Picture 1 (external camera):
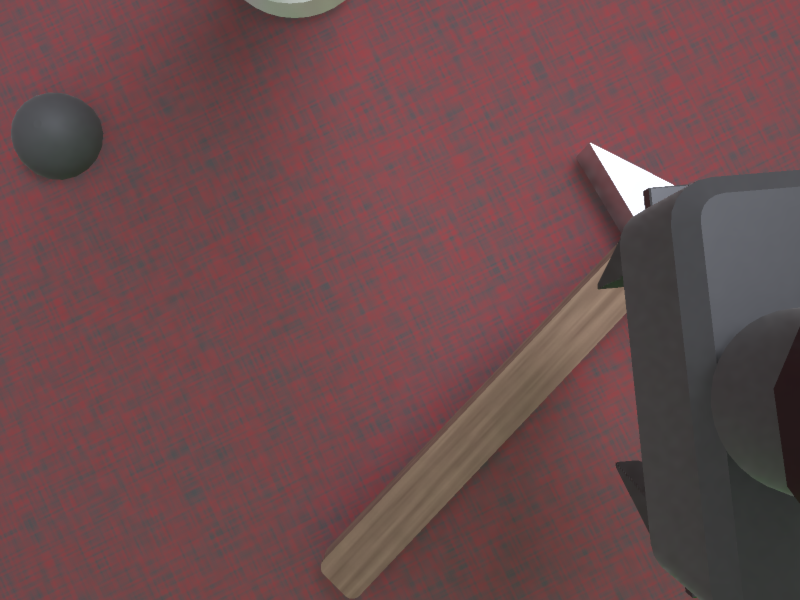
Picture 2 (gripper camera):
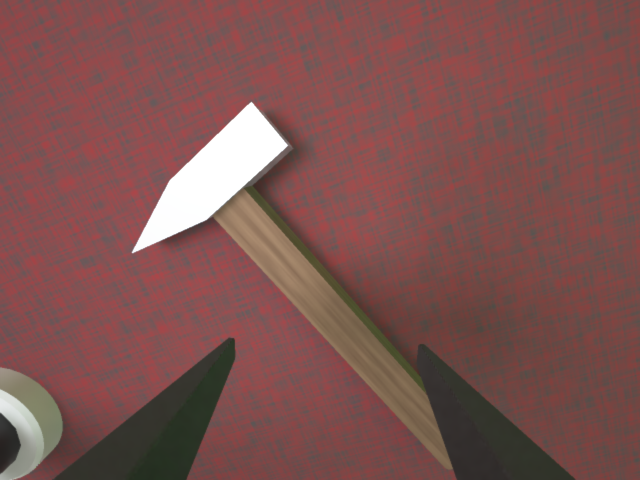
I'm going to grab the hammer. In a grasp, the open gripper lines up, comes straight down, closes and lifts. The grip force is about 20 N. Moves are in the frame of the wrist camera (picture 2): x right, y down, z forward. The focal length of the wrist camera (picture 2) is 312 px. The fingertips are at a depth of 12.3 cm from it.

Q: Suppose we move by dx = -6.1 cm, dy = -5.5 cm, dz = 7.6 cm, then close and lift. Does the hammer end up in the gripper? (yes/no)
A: no

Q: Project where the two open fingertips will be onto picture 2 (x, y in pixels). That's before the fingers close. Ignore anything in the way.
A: (171, 220) and (283, 223)

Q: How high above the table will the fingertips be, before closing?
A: 0.9 cm
